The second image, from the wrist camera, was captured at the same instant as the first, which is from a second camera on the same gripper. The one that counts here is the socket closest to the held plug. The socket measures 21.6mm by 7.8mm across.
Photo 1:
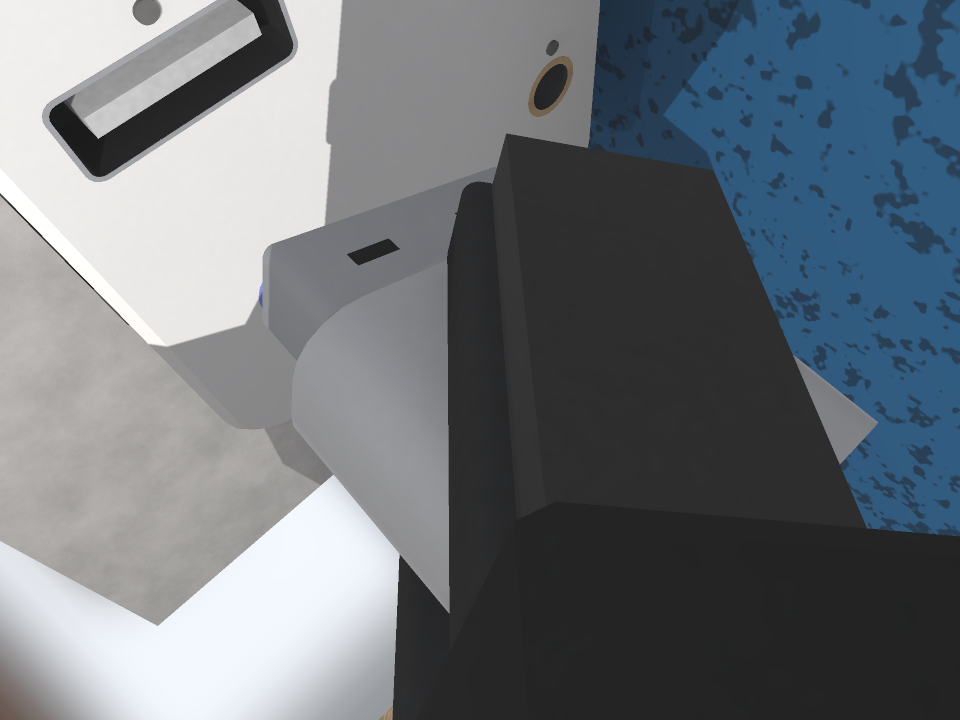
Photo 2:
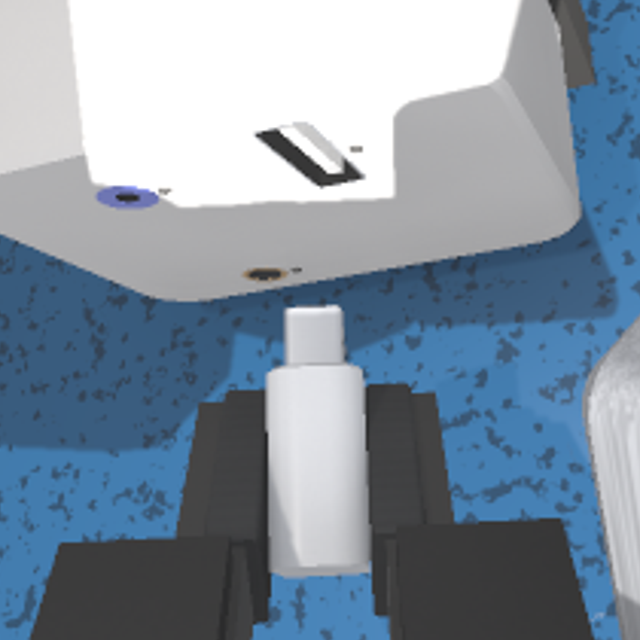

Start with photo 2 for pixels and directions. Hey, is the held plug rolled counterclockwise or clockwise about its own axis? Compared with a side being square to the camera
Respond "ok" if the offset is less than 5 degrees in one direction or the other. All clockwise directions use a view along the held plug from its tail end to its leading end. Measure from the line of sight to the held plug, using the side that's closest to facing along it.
ok

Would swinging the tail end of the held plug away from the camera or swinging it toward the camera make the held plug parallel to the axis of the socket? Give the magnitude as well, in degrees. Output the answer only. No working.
1 degree away

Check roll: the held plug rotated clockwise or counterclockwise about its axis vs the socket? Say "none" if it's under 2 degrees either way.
clockwise

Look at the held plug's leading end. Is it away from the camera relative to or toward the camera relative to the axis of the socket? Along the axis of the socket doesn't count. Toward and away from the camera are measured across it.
away

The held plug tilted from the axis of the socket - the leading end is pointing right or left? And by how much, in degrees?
1 degree right

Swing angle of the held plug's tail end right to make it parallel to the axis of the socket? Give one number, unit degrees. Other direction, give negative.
1

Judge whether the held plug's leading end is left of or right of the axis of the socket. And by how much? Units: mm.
0.5 mm left
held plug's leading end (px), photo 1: [387, 239]
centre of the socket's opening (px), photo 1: [182, 79]
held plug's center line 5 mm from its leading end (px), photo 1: [429, 279]
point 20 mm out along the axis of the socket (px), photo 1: [322, 206]
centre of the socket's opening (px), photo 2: [313, 157]
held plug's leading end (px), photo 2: [316, 328]
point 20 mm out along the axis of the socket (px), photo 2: [318, 289]
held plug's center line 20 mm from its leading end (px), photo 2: [320, 472]
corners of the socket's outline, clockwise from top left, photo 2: [253, 133], [305, 121], [366, 178], [319, 187]
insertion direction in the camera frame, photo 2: [-0.06, -0.96, 0.27]
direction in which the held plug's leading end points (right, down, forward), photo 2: [-0.05, -0.95, 0.30]
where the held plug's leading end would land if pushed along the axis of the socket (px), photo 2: [310, 163]
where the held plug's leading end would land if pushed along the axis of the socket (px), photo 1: [206, 80]
